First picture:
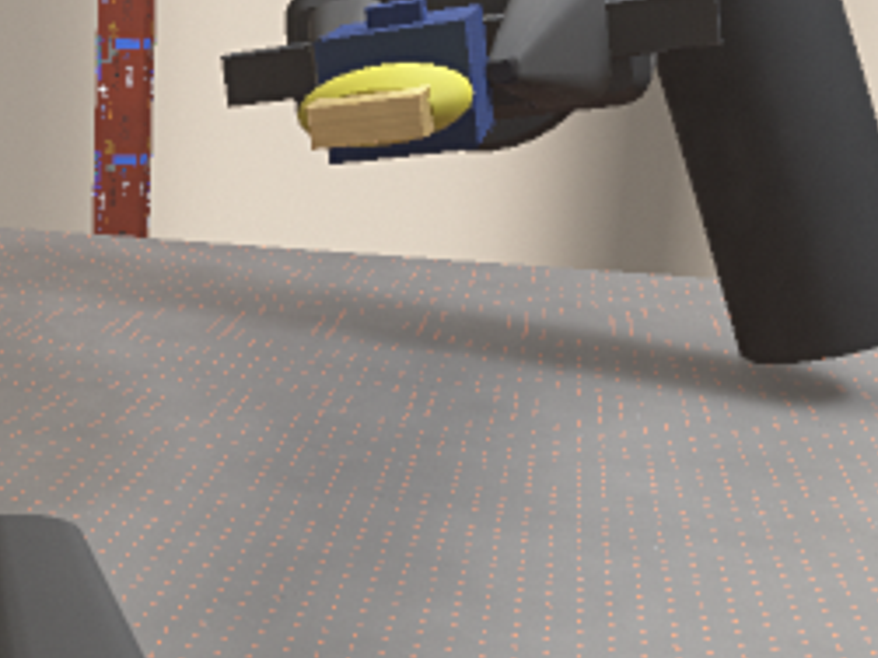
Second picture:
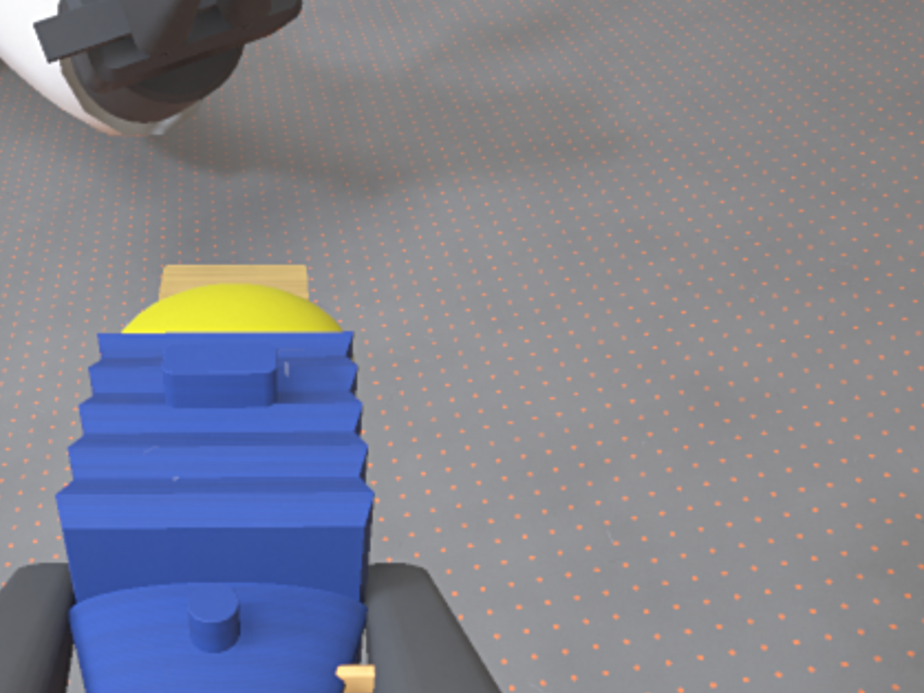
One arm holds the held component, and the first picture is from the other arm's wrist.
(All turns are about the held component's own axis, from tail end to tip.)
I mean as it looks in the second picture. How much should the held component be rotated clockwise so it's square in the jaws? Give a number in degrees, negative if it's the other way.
0
